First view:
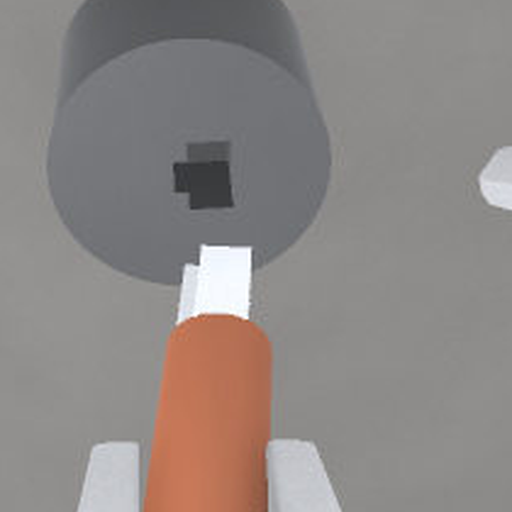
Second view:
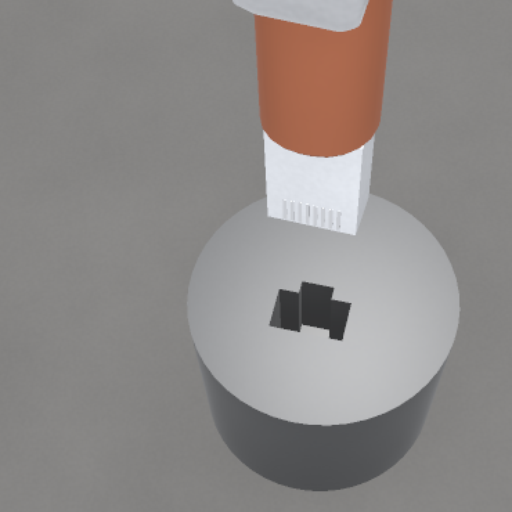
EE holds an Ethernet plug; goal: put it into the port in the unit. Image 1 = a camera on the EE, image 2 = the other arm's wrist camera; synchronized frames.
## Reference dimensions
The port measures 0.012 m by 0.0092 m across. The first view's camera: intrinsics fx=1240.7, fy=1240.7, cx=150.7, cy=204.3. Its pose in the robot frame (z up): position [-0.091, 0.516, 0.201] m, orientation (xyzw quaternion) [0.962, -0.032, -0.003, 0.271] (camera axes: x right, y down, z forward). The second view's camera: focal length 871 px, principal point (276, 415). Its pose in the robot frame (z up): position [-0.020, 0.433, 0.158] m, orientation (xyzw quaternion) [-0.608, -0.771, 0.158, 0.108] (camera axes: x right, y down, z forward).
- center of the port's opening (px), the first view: (210, 175)
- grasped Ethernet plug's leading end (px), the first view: (225, 280)
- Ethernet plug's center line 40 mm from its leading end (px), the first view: (206, 503)
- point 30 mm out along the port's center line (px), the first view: (221, 287)
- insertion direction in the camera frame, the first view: [-0.01, -0.52, 0.85]
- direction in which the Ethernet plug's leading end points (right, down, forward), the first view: [0.10, -0.55, 0.83]
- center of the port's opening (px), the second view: (310, 314)
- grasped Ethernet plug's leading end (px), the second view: (318, 208)
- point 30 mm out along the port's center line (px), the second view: (312, 202)
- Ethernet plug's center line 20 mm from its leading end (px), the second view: (321, 81)
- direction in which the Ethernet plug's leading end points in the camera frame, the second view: [0.03, 0.48, 0.88]
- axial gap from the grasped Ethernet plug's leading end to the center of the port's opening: 29.8 mm
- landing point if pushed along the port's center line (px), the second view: (314, 318)
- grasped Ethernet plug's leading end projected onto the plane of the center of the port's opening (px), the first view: (213, 170)

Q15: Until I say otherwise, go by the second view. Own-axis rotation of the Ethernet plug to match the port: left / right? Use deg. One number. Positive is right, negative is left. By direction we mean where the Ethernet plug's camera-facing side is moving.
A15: 3

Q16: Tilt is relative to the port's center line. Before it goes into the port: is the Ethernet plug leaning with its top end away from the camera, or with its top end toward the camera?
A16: away

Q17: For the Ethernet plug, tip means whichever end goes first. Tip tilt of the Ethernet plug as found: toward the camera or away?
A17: As found, the tip is tilted 7° toward the camera.

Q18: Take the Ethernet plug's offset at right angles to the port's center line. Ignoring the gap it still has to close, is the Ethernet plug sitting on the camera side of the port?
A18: Yes

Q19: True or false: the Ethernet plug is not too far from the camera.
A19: True
